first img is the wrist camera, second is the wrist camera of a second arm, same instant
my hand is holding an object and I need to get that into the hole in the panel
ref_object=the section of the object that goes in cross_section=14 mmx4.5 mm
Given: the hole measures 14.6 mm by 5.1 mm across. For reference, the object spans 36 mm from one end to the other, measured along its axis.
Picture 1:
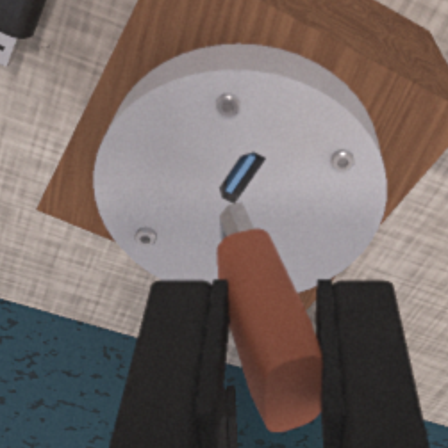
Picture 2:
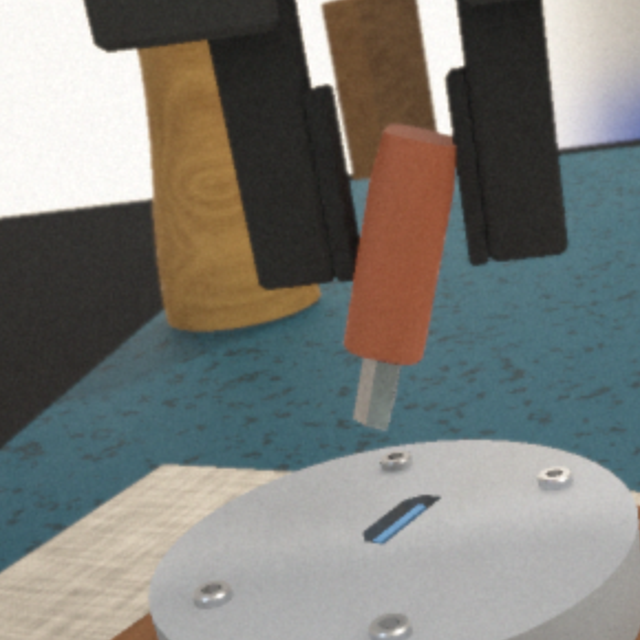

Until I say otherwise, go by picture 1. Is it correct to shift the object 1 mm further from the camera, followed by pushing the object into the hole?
Not yet. That move goes the wrong way. Swing the object's rear end 18.7° to the left and 5.7° further from the camera, pivoting on its tip. Turn it 29.9° clockwise, as seen from its rear end. Move the object 1 mm nearer to the camera. Then slide it straight in.

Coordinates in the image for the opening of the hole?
(239, 176)

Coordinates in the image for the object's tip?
(231, 232)

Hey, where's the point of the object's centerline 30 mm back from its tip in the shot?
(282, 362)

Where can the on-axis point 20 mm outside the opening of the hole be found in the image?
(231, 244)

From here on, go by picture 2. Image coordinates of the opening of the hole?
(398, 517)

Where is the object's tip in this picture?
(374, 410)

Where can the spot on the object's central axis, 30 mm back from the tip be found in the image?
(414, 180)

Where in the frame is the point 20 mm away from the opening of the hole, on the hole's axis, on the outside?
(372, 381)

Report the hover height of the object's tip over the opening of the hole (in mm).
16 mm

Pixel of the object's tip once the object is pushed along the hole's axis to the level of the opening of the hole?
(395, 520)

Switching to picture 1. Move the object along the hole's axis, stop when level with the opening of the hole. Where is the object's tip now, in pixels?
(238, 179)
